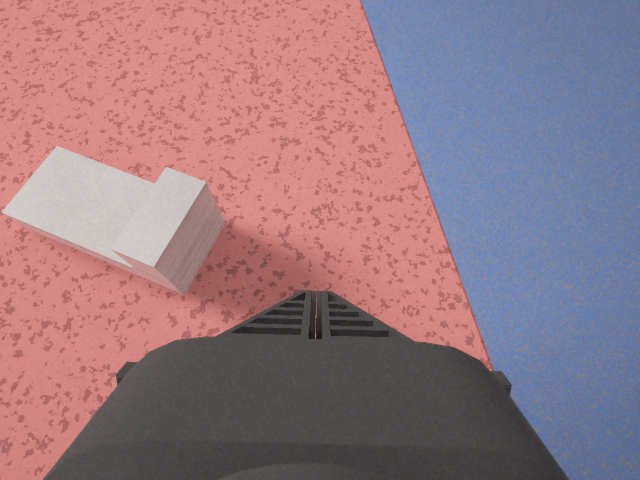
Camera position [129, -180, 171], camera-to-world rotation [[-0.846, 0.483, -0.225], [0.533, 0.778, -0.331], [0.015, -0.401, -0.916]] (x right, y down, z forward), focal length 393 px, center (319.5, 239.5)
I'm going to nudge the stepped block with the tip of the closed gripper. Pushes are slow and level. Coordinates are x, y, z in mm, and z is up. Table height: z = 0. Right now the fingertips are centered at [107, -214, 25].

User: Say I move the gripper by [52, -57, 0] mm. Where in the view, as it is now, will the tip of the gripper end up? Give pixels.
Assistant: [129, 245]

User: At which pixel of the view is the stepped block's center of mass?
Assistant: [129, 219]

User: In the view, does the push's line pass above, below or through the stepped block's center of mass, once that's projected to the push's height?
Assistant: Below it

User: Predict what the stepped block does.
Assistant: It slides, and turns clockwise by about 25° (seen from above).

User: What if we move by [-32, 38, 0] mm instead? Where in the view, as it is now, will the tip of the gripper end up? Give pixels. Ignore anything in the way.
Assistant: [445, 337]

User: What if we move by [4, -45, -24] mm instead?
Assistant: [258, 234]

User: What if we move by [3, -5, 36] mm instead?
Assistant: [299, 254]
